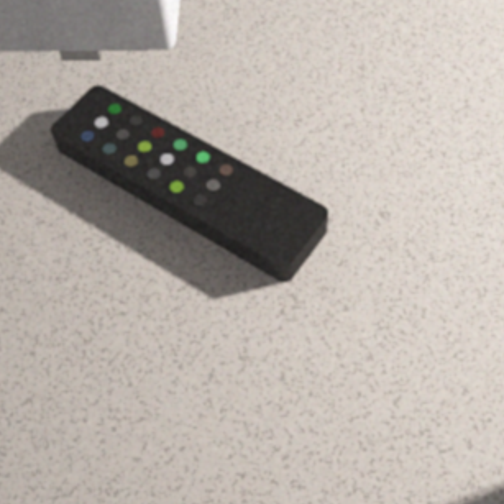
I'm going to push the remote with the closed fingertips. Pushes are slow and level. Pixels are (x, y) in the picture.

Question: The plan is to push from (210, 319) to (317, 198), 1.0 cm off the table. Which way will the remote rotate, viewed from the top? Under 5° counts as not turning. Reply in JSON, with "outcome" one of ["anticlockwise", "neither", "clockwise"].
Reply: {"outcome": "anticlockwise"}
